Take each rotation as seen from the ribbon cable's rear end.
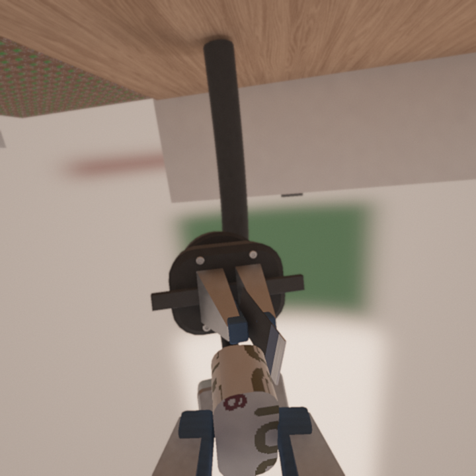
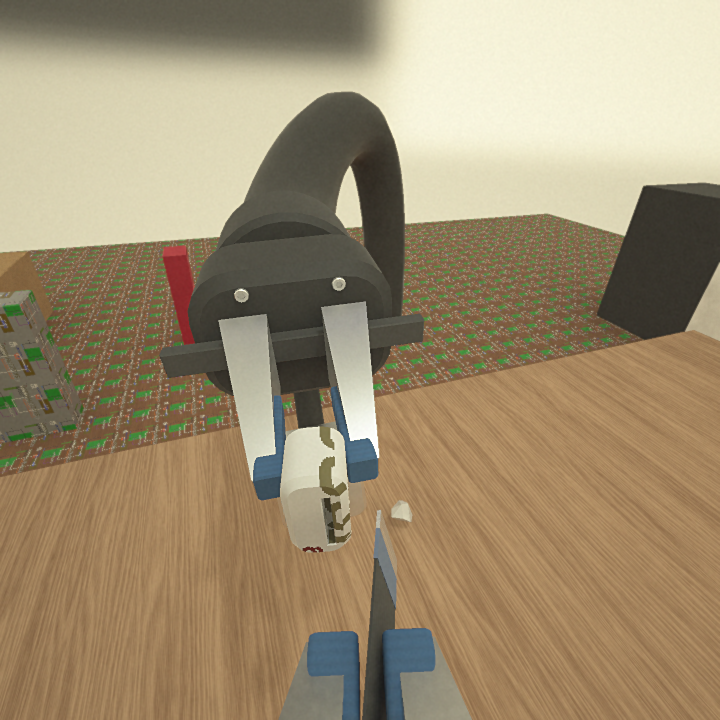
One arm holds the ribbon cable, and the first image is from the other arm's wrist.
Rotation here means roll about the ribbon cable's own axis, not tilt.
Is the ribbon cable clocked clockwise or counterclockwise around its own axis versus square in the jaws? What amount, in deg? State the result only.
Counterclockwise, 12 degrees
